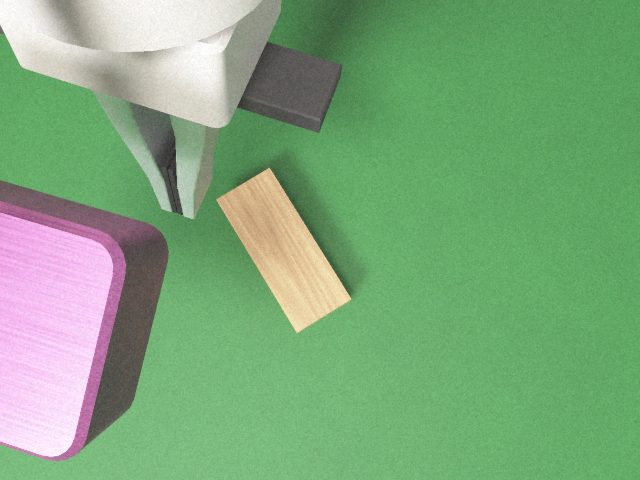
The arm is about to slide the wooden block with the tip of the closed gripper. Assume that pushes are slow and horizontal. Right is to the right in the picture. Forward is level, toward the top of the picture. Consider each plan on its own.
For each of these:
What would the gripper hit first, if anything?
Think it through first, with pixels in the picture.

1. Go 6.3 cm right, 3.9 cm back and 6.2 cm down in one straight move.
Path of the gripper's tip: [187, 193] to [350, 306]
Height above the table: 6.4 cm to 0.2 cm
After 7.4 cm, a finger hits the wooden block at [311, 262].
Answer: The wooden block

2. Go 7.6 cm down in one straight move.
Path of the gripper's tip: [187, 193] to [220, 227]
Height above the table: 6.4 cm to -1.2 cm
After 4.8 cm, a finger hits the wooden block at [229, 203].
Answer: The wooden block
